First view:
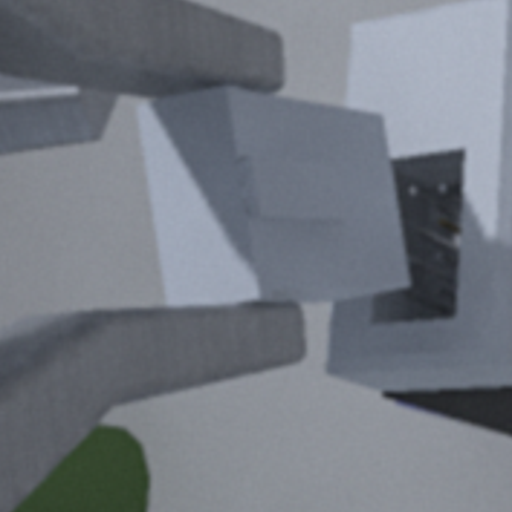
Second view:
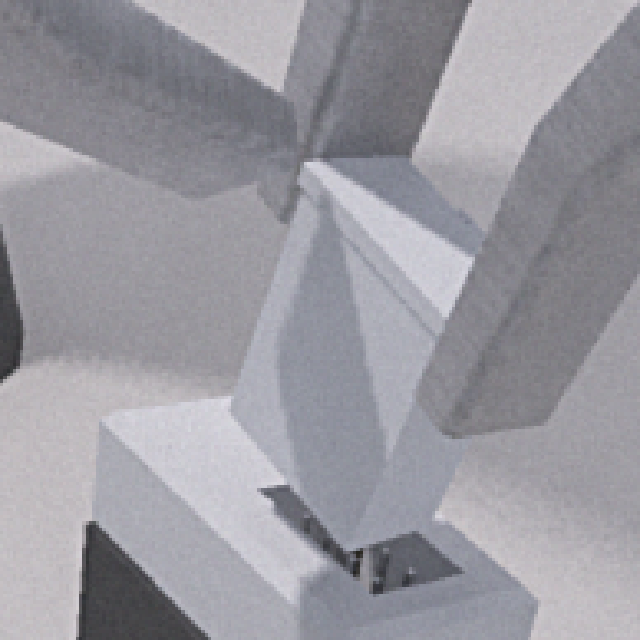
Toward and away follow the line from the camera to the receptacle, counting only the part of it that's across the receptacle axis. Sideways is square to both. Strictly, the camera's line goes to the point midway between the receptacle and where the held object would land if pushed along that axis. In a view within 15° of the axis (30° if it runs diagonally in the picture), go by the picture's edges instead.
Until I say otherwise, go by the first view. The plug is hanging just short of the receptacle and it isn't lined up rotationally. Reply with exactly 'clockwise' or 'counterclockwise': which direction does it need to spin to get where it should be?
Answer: clockwise
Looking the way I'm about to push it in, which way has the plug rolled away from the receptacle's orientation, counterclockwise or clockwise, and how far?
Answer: Counterclockwise, 6°.
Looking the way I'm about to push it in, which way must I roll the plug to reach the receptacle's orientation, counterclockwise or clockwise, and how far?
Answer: Clockwise, 6°.
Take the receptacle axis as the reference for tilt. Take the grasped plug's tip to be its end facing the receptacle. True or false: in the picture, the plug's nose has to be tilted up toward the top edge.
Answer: False
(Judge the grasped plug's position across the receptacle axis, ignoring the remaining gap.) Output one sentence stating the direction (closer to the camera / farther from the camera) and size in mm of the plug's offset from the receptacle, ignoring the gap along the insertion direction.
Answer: The plug is 4.4 mm farther from the camera.
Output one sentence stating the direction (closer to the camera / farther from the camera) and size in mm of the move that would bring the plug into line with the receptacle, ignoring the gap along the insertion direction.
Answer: Move it 4.4 mm closer to the camera.
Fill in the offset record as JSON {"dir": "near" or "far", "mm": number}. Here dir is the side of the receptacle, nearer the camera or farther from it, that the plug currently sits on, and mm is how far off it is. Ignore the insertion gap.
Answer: {"dir": "far", "mm": 4.4}
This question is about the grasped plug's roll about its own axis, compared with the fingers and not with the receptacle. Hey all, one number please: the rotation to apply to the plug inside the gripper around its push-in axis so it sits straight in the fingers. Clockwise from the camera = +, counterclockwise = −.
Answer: 6°
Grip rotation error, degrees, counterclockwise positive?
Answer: +6°
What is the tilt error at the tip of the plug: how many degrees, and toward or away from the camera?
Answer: 8° away from the camera
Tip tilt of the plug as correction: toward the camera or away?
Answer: As correction, the tip should be tilted 8° toward the camera.
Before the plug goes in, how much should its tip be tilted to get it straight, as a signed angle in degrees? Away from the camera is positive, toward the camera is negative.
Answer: -8°
